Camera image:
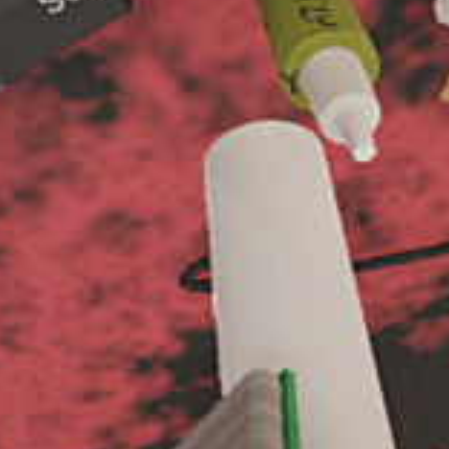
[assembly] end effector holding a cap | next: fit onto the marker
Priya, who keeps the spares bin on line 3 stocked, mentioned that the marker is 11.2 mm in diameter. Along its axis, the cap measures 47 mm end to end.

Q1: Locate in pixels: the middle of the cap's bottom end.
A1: (263, 161)
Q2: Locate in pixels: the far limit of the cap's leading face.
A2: (279, 194)
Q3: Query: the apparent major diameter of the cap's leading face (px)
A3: 120
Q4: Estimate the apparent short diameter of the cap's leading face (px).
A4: 77
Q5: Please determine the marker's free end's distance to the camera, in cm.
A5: 11.9 cm
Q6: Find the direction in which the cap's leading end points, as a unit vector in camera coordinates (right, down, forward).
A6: [-0.12, -0.72, 0.68]
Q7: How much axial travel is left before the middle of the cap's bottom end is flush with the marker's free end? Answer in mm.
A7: 12 mm
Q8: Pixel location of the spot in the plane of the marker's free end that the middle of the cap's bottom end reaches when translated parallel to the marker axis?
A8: (249, 106)
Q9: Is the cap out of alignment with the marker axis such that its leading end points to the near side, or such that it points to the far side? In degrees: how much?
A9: 9° to the near side
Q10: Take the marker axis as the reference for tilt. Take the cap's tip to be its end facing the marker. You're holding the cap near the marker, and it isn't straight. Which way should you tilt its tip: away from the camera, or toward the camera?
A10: away
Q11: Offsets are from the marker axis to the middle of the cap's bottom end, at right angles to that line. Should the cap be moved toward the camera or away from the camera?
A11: away from the camera
